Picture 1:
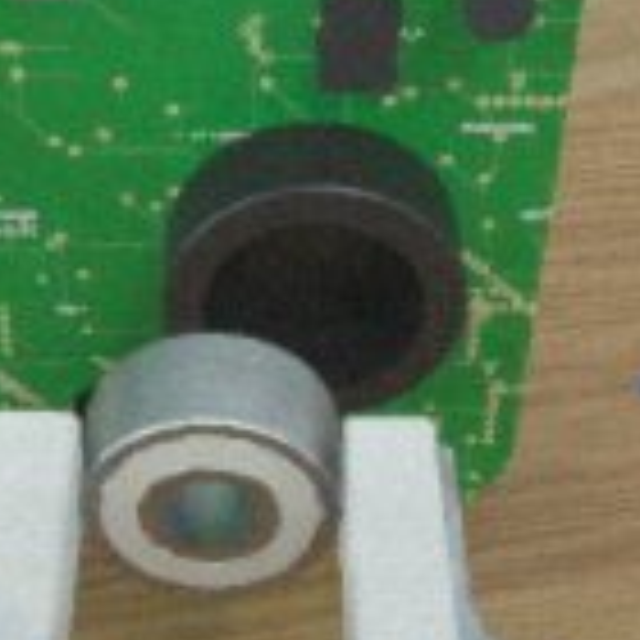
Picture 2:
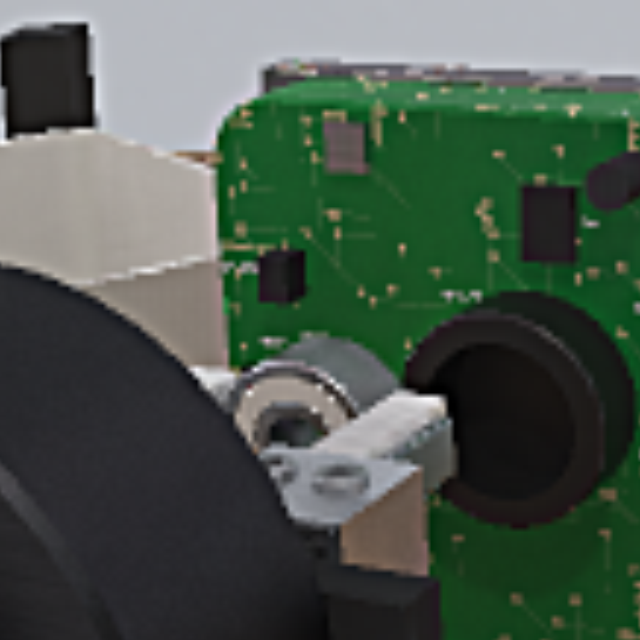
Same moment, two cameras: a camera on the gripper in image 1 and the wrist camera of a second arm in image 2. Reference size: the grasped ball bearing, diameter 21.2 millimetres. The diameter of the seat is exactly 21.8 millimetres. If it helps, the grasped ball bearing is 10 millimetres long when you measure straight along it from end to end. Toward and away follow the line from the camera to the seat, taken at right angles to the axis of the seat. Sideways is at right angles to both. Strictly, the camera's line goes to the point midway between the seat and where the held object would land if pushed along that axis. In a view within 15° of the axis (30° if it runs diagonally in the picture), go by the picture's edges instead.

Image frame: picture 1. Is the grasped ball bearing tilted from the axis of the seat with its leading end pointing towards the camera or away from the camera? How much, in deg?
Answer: 0°
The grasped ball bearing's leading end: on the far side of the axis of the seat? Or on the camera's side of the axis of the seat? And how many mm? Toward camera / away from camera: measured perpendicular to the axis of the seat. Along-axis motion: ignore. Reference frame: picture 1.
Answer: camera's side, 7.7 mm
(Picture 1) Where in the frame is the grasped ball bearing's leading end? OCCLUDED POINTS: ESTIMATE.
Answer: (211, 427)
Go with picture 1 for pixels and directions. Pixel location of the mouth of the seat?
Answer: (314, 310)
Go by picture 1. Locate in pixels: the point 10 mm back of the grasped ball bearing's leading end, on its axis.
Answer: (209, 515)
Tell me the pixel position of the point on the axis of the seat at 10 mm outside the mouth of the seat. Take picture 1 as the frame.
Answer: (317, 380)
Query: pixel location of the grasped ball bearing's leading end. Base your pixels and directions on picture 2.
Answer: (338, 419)
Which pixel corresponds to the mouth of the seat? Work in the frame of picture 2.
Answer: (498, 422)
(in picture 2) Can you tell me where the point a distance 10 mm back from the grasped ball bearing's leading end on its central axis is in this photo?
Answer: (295, 447)
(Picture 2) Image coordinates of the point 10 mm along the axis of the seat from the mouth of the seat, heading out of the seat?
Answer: (463, 448)
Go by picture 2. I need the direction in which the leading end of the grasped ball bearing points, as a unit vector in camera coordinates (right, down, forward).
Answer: [0.34, -0.30, 0.89]
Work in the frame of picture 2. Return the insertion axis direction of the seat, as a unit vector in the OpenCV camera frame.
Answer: [0.34, -0.30, 0.89]
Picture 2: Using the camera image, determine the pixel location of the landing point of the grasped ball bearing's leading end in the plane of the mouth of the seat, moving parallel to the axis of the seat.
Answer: (430, 360)
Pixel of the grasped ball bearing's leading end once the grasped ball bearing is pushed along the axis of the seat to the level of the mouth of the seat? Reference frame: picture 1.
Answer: (217, 250)
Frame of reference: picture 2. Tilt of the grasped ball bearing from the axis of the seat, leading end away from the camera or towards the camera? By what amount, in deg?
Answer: 0°
